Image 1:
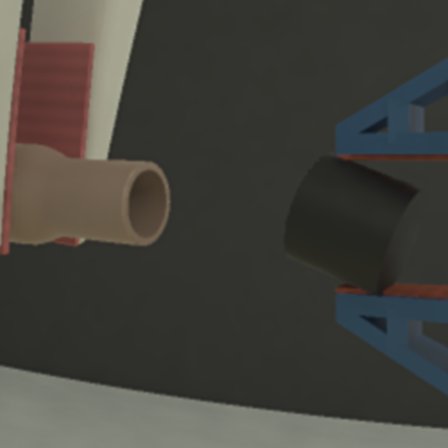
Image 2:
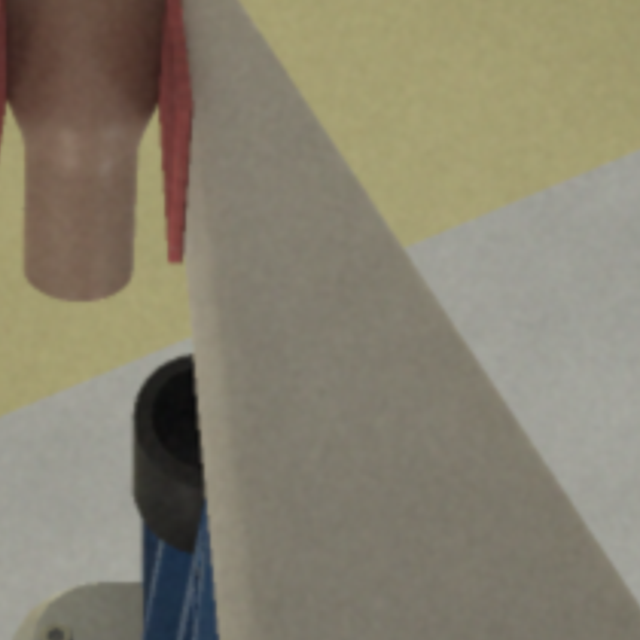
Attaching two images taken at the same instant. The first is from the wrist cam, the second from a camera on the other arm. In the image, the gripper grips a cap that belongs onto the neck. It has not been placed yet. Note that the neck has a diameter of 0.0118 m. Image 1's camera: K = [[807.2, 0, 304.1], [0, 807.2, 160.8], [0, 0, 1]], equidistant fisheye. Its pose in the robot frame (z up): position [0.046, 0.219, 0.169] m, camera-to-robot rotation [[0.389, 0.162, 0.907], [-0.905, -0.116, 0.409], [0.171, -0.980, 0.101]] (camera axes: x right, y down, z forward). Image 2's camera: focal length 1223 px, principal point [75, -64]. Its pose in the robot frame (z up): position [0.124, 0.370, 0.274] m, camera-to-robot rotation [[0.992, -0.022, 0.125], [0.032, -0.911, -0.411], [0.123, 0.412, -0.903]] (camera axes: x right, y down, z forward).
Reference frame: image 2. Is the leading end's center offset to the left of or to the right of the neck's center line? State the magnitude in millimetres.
right, 15 mm

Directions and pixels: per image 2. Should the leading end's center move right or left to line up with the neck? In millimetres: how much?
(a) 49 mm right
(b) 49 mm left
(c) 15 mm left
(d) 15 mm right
c

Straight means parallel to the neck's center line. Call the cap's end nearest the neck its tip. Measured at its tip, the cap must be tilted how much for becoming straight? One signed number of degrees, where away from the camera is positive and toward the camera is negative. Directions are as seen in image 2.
+18.2°

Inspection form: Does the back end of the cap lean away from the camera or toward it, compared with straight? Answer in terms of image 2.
The back end leans 18.2° away from the camera.
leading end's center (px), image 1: [310, 205]
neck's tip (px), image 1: [147, 203]
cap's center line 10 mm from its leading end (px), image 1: [372, 231]
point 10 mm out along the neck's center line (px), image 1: [209, 208]
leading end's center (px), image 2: [207, 416]
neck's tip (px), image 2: [78, 269]
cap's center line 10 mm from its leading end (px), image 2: [203, 463]
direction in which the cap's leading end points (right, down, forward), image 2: [-0.02, -0.79, -0.61]
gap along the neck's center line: 18 mm
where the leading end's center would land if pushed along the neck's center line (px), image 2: [217, 276]
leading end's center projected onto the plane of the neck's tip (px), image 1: [201, 198]

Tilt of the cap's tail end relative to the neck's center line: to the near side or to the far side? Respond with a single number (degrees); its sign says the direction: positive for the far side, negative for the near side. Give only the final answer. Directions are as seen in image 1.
3.3

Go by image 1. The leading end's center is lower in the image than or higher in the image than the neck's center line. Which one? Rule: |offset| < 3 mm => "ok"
ok

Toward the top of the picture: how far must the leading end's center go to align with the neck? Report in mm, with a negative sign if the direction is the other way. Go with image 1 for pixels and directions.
-1
